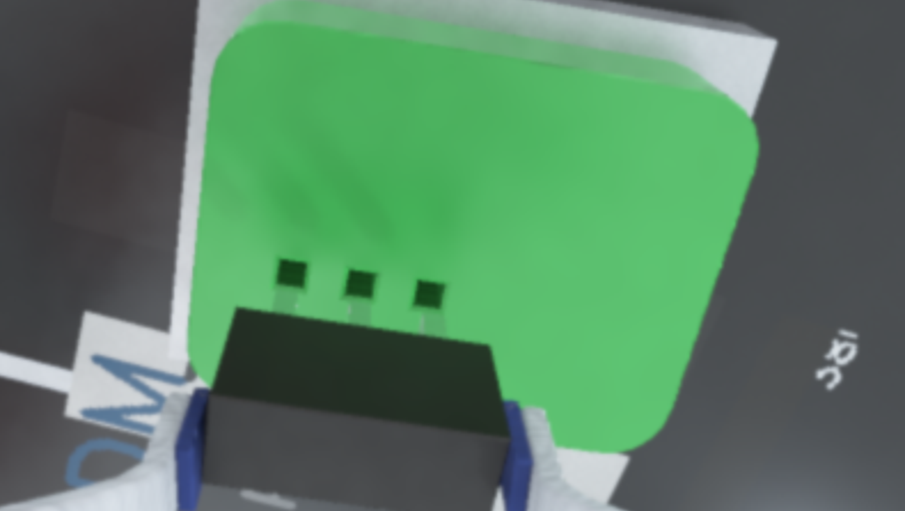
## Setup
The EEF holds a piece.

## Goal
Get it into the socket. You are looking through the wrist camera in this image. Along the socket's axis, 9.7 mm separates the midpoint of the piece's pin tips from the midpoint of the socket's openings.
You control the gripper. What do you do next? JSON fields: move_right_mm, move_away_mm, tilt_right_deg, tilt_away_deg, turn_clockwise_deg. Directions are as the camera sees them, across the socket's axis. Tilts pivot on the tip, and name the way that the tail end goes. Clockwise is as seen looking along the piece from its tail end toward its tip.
{"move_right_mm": 0.1, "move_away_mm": -0.5, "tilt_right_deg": 0, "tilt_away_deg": 0, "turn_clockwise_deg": 0}
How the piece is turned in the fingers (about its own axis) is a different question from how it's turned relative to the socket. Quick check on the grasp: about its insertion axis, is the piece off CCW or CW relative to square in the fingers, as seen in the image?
CW
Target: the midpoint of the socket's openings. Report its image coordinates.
(360, 285)
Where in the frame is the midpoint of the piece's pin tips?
(358, 312)
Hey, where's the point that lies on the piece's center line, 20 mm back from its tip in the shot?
(356, 371)
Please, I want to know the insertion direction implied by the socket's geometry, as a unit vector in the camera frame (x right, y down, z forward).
[0.03, -0.43, 0.90]
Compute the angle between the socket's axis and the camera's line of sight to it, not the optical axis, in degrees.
24
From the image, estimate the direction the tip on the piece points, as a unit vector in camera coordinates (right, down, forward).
[0.03, -0.43, 0.90]
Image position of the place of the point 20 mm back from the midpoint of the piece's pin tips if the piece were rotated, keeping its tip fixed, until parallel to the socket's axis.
(356, 371)
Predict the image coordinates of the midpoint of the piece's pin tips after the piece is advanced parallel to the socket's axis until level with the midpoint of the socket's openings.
(359, 288)
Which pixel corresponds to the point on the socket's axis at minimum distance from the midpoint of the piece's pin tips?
(359, 309)
